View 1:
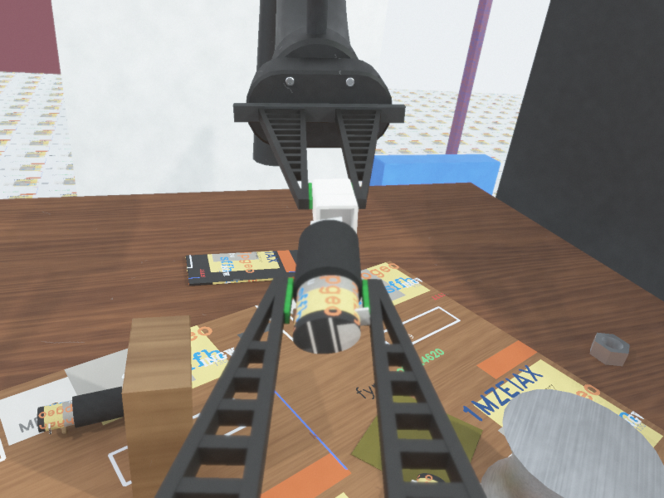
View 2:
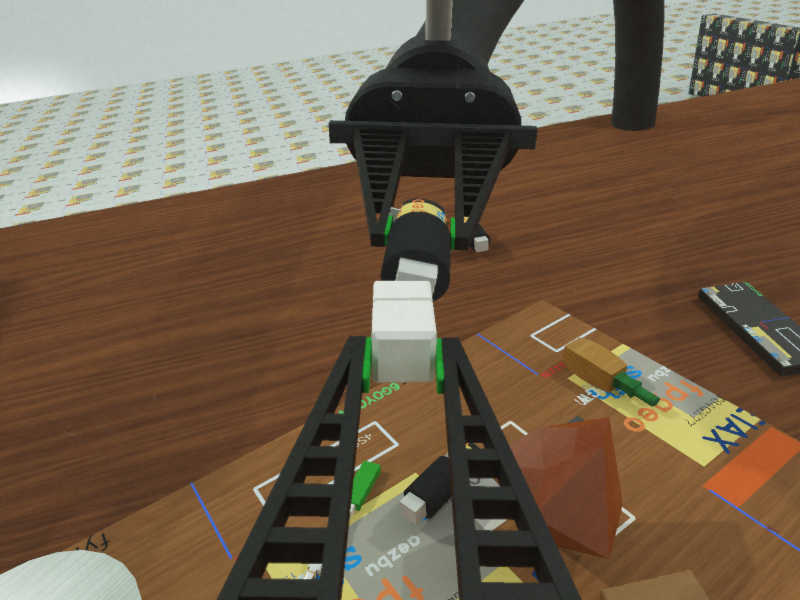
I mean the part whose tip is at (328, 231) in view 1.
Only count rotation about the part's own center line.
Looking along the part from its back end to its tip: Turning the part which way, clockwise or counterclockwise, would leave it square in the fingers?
Clockwise
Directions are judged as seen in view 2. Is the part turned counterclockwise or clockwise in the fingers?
Clockwise
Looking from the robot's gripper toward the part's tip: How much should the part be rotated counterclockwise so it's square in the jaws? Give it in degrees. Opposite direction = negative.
-10.4
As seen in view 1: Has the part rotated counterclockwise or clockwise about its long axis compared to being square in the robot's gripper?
Counterclockwise
